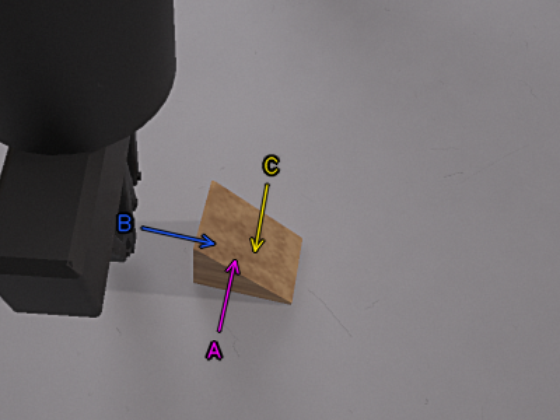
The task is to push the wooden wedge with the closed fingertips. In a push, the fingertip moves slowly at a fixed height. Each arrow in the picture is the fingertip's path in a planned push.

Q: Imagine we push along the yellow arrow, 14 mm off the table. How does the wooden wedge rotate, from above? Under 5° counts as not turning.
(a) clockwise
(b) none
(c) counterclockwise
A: a
